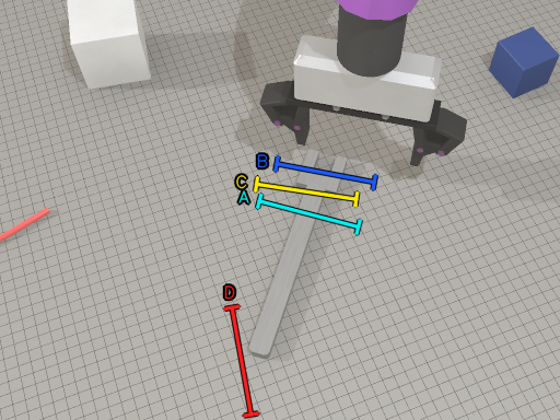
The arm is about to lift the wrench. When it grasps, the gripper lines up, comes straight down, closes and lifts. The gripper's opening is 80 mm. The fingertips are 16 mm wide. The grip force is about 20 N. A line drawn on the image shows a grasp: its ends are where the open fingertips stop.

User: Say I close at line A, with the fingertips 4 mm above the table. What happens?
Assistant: It's held firmly, and lifts cleanly.
